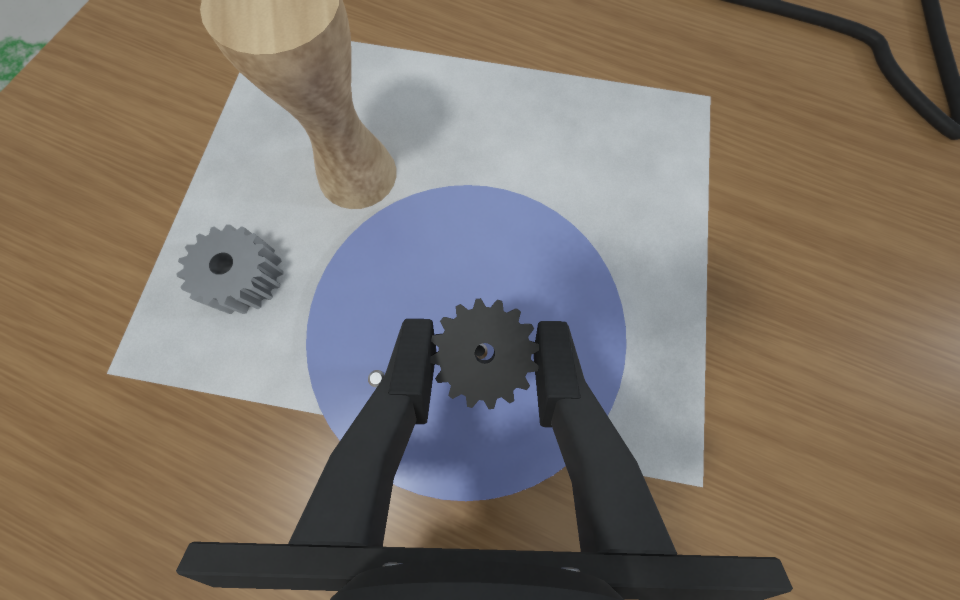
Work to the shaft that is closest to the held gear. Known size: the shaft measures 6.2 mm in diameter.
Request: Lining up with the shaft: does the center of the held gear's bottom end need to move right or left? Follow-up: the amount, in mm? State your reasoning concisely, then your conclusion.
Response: Leading end at (484, 350), shaft at (479, 350)
Gap along the axis ≈ 5.4 mm
Pushed straight on, it lands at (484, 352)
Its miss has a component of 4.7 px right
Scale that way ≈ 2.71 px/mm
Offset = 4.7 / 2.71 = 1.7 mm
Answer: left, 1.7 mm
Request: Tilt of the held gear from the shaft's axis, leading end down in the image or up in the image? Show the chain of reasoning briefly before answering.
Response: Leading end at (484, 350)
10 mm back along its center line: (484, 353)
If it were straight, that would be at (485, 346)
The difference has a component of 7.0 px down in the image
At about 3.02 px/mm, that's 7.0 / 3.02 = 2.3 mm
Its top leans asin(2.3 / 10) = 13° that way, so its leading end points up in the image
Answer: up
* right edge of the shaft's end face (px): (484, 350)
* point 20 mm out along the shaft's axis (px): (480, 341)
